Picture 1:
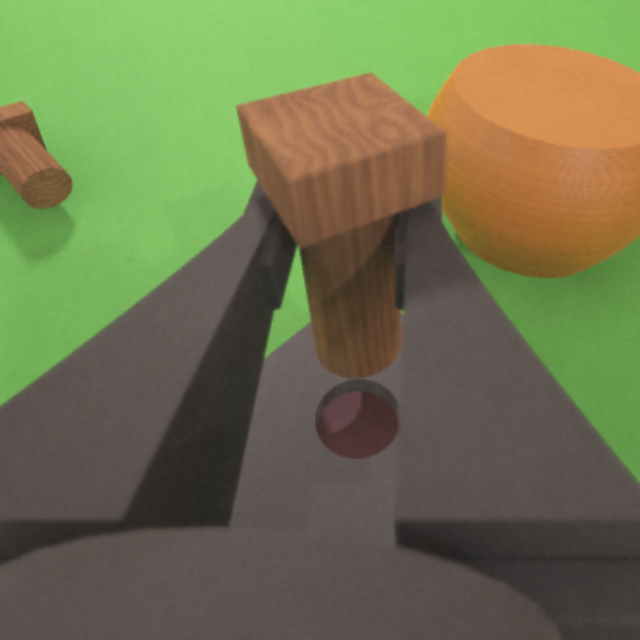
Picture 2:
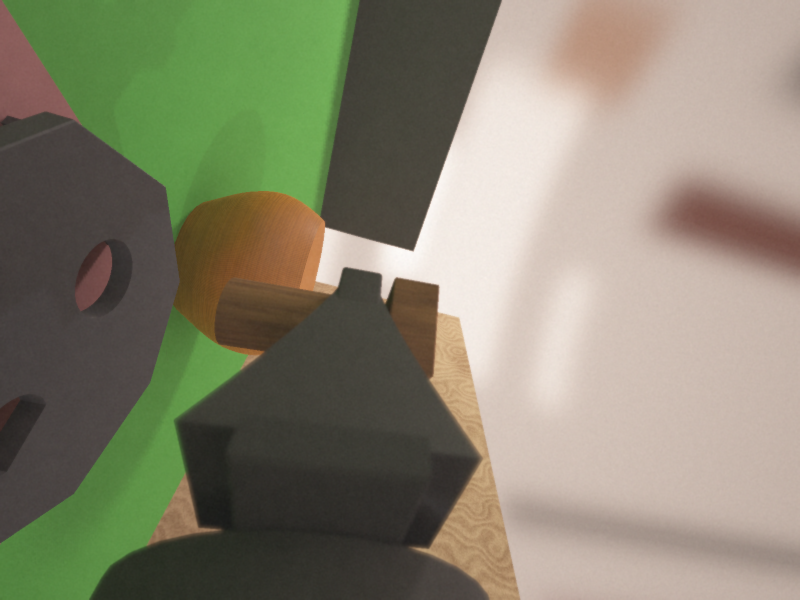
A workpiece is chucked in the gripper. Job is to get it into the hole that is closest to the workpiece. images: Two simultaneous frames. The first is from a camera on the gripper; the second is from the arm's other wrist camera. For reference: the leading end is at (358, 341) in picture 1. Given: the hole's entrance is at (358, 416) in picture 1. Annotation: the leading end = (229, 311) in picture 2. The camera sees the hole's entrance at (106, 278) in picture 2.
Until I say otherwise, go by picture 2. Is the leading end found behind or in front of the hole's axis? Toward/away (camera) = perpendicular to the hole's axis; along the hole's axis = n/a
In front
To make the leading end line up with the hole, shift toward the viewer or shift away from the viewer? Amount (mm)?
2 mm away
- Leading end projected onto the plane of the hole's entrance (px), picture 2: (101, 281)
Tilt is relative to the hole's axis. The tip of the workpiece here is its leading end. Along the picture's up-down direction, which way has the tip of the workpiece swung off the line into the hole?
Downward
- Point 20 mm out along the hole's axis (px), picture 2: (172, 293)
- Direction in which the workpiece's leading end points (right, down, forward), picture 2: [-0.98, -0.17, -0.12]
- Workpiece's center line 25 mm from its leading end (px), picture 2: (305, 323)
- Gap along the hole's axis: 39 mm
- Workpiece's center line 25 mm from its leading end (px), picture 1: (352, 272)
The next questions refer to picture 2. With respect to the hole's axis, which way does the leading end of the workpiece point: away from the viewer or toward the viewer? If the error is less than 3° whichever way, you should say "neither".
neither
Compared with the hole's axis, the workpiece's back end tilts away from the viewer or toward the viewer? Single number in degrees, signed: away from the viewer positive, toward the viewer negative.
-2
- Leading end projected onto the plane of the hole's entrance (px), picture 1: (357, 423)
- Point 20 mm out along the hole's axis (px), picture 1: (359, 377)
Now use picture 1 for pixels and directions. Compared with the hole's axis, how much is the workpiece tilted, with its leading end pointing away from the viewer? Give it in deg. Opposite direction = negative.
-1
